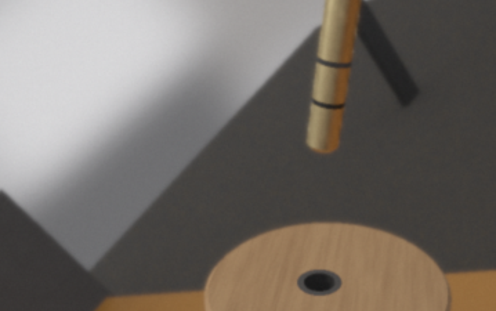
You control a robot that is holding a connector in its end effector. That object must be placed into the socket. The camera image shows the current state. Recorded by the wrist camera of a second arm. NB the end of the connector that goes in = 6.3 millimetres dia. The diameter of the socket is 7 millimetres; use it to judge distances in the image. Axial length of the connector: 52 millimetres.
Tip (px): (321, 148)
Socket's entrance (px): (319, 282)
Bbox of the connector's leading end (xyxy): [310, 144, 332, 152]
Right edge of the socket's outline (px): (335, 282)
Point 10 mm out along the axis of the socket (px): (319, 243)
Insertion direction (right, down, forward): [0.01, 0.78, 0.62]
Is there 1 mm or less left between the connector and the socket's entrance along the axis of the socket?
No
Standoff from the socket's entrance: 28.8 mm
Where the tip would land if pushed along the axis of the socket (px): (321, 268)
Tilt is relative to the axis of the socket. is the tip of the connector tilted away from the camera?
no
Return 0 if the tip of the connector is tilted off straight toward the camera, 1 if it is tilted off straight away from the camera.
0
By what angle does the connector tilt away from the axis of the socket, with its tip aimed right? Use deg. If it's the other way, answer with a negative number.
-8
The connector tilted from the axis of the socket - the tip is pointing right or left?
Left
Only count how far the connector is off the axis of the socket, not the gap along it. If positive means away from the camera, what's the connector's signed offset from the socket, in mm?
+5.4 mm
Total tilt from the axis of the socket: 8°
